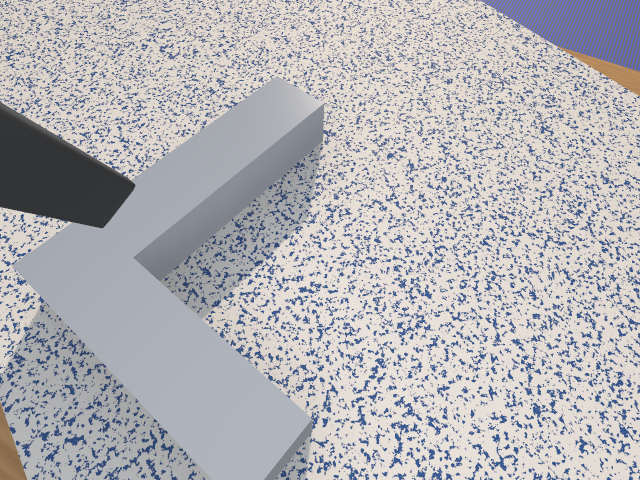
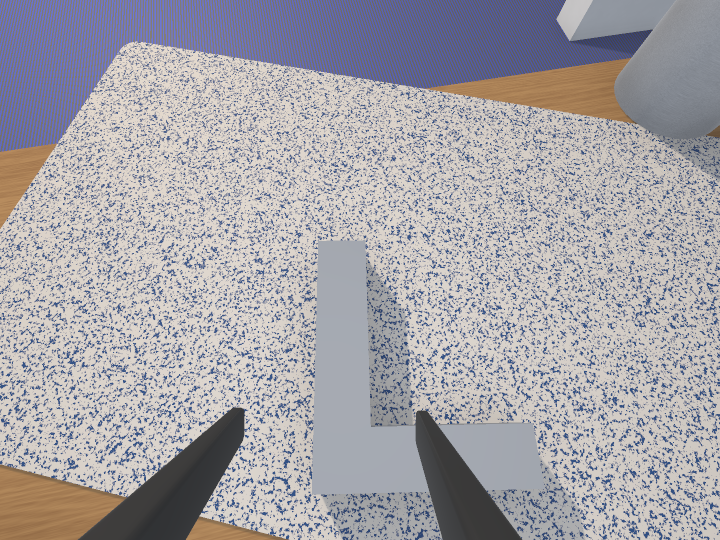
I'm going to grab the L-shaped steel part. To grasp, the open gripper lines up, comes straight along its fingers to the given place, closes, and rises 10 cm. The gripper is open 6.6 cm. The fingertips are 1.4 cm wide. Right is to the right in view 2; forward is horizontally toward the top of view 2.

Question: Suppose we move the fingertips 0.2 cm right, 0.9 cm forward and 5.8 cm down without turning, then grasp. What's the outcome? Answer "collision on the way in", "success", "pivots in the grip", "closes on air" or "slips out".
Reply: collision on the way in
